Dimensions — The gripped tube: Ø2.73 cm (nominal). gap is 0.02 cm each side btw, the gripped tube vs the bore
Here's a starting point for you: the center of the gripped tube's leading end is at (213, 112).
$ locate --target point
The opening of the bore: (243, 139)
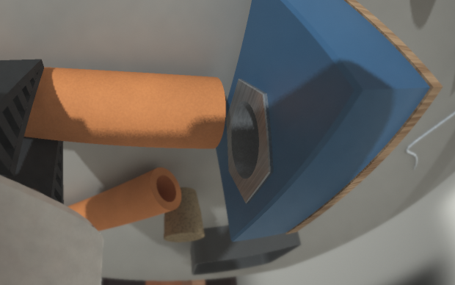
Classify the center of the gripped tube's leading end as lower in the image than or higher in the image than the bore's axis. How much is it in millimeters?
Higher, 10.3 mm
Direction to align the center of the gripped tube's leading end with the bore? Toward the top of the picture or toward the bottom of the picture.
Down
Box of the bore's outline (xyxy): [231, 101, 259, 178]
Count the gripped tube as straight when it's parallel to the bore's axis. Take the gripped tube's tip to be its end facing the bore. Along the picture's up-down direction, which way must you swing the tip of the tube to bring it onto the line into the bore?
Upward
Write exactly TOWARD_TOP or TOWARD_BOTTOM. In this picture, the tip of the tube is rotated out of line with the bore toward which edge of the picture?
TOWARD_BOTTOM
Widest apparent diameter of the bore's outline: 78 px
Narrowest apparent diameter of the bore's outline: 28 px
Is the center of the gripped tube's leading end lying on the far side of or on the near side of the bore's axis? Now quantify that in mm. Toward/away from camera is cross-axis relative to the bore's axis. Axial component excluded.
Far side, 9.0 mm
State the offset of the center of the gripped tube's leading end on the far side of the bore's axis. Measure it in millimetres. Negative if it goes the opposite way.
9.0
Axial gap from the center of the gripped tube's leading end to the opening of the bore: 8.5 mm
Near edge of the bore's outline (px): (259, 141)
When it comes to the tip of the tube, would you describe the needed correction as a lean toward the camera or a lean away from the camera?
Toward
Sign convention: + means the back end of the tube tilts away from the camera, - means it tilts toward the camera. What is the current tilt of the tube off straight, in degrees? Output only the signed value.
-3
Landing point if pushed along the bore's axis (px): (234, 112)
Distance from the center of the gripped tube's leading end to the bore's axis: 13.7 mm
